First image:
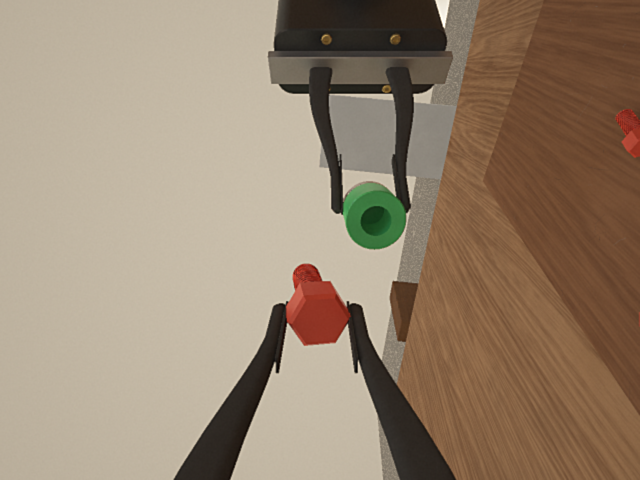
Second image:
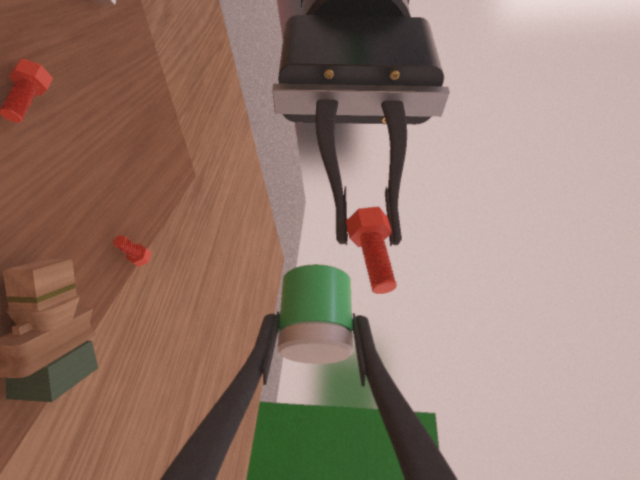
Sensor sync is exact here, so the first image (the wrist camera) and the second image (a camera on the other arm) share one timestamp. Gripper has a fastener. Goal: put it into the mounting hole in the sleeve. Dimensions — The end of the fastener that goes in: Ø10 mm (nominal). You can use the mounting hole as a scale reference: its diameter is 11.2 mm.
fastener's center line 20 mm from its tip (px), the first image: (313, 299)
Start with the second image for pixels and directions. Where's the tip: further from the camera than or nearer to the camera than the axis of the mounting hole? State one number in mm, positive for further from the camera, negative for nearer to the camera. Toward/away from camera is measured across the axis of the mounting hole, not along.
21.0
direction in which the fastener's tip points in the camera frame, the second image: [0.14, 0.83, -0.53]
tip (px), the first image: (305, 275)
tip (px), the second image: (384, 288)
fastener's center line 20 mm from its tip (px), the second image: (372, 244)
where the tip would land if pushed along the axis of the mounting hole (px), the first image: (306, 268)
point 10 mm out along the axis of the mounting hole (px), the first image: (380, 228)
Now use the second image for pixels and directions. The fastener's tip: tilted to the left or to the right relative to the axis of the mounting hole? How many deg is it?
9° right
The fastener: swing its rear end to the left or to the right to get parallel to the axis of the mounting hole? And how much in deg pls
9° right
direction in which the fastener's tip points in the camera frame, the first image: [-0.16, -0.29, 0.94]
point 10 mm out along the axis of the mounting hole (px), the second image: (317, 253)
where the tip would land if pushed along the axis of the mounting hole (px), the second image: (386, 304)
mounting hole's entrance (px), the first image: (376, 221)
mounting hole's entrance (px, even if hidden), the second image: (316, 280)
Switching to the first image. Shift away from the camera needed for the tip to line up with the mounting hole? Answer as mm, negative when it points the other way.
-14.0
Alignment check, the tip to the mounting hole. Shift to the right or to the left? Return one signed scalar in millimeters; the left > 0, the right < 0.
-28.1
